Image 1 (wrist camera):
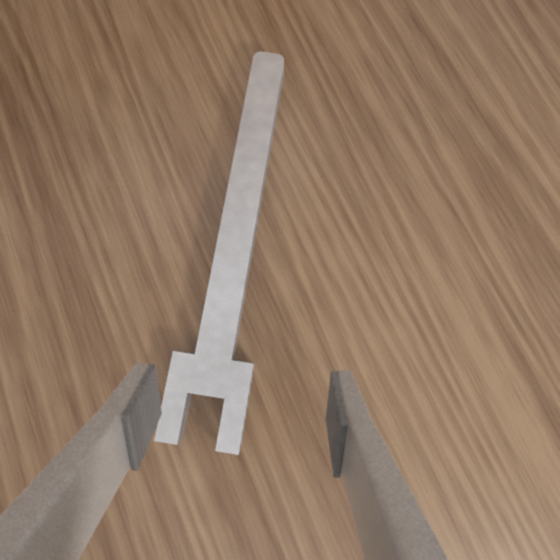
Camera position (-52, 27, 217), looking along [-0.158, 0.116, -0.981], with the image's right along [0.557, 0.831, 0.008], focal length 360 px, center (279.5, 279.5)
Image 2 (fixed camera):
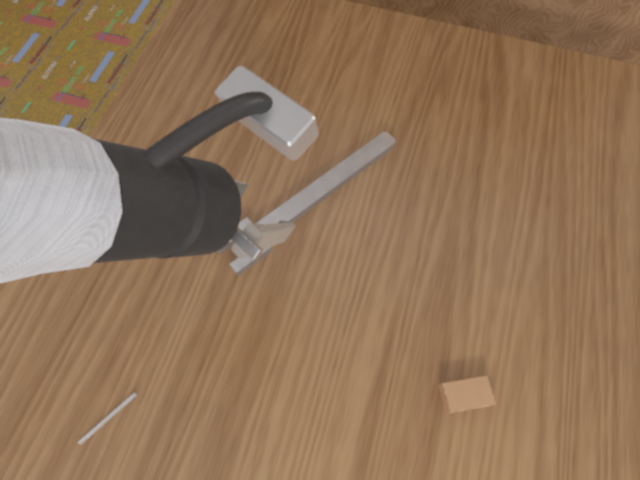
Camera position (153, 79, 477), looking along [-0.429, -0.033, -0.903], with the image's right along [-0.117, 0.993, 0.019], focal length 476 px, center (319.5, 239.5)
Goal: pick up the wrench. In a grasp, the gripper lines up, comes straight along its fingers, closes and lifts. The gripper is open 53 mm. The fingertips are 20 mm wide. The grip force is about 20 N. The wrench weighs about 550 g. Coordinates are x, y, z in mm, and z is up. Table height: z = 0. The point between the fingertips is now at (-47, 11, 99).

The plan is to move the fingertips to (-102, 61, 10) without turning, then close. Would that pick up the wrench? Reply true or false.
false

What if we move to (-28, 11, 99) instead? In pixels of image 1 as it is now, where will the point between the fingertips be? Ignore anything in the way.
(277, 446)

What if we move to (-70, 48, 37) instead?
(292, 297)

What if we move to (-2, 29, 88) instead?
(366, 478)

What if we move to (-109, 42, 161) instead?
(172, 37)
